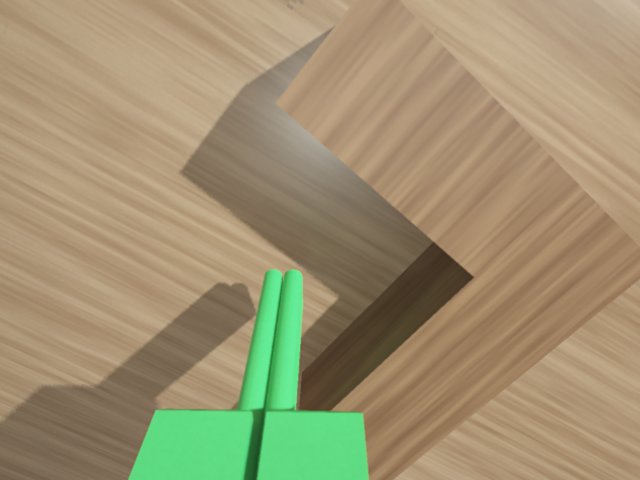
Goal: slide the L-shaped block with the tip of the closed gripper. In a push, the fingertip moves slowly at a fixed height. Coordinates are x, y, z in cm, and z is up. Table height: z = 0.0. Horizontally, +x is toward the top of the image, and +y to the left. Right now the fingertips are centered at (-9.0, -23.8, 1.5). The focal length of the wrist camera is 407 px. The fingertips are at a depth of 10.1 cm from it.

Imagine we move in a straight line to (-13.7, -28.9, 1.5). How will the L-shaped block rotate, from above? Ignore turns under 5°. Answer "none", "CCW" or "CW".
CCW
